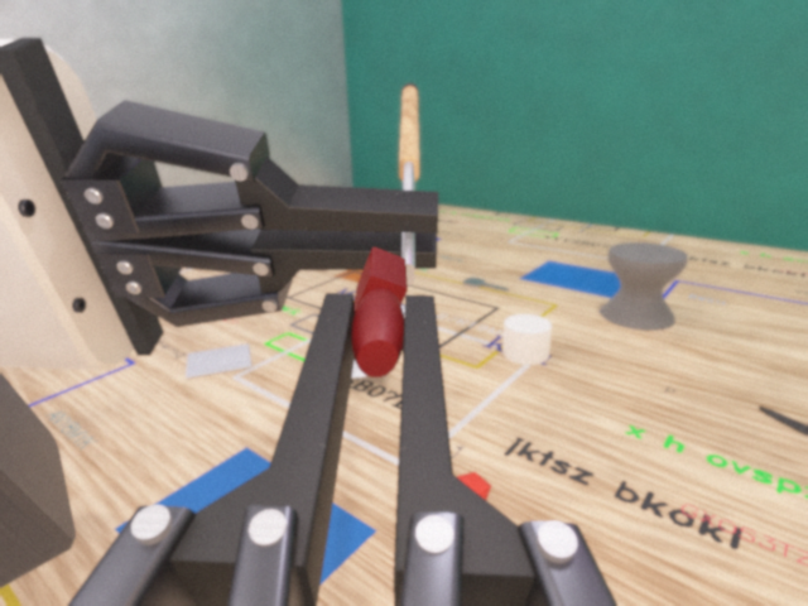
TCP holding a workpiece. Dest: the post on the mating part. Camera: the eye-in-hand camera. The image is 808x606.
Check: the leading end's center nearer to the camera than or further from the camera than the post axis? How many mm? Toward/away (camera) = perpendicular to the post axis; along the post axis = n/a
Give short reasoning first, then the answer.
Leading end at (380,273), post at (408,274)
Gap along the axis ≈ 5.8 mm
Pushed straight on, it lands at (381,260)
Its miss has a component of 13.0 px nearer to the camera
Scale that way ≈ 3.03 px/mm
Offset = 13.0 / 3.03 = 4.3 mm
Answer: nearer, 4.3 mm
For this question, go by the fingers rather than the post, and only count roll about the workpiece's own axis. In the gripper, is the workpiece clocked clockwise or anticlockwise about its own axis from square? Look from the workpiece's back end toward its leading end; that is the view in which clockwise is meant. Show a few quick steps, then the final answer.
Across its leading end, its midline runs from (364,267) to (397,279)
Square in the fingers, that would run from (362,273) to (398,273)
So it's rolled about 22° clockwise
Answer: clockwise
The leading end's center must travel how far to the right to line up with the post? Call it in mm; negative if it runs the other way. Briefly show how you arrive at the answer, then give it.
Leading end at (380,273), post at (408,274)
Gap along the axis ≈ 5.8 mm
Pushed straight on, it lands at (381,260)
Its miss has a component of 26.9 px to the left
Scale that way ≈ 3.73 px/mm
Offset = 26.9 / 3.73 = 7.2 mm
Answer: 7.2
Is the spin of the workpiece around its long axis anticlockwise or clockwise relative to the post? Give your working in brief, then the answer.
Across its leading end, its midline runs from (364,267) to (397,279)
Matched to the post, that would run from (362,273) to (398,273)
So it's rolled about 23° clockwise
Answer: clockwise
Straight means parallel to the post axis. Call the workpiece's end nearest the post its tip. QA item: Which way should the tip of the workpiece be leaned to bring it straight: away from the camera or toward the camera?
The tip should be leaned 12° toward the camera.
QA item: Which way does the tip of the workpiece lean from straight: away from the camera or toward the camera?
The tip leans 12° away from the camera.
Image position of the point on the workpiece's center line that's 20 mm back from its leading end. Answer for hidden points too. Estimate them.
(379,311)
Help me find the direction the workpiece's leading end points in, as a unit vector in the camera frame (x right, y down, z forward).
[0.00, -0.47, 0.88]
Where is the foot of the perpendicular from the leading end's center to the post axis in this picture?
(407,288)
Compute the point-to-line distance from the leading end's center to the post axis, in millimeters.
8.4 mm
